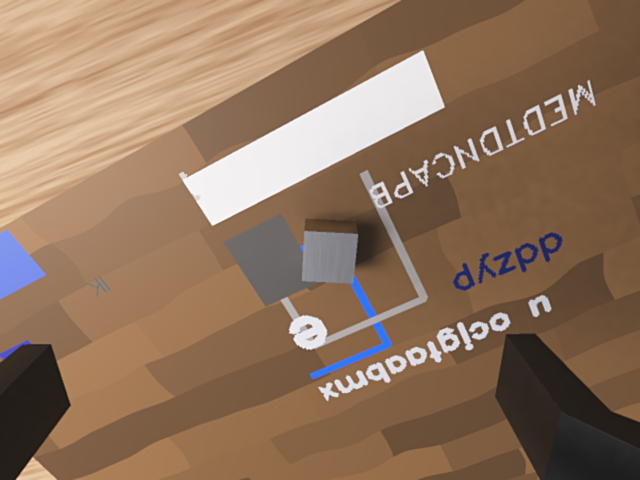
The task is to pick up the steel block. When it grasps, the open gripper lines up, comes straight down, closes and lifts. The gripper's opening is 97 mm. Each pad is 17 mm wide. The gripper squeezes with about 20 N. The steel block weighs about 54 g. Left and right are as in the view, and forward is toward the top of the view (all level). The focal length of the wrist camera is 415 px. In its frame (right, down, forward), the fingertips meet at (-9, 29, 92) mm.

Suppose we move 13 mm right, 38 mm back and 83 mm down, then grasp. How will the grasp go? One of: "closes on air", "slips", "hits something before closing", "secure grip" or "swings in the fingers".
closes on air

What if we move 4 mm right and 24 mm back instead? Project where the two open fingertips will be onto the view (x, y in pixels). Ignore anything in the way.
(102, 456) and (500, 448)
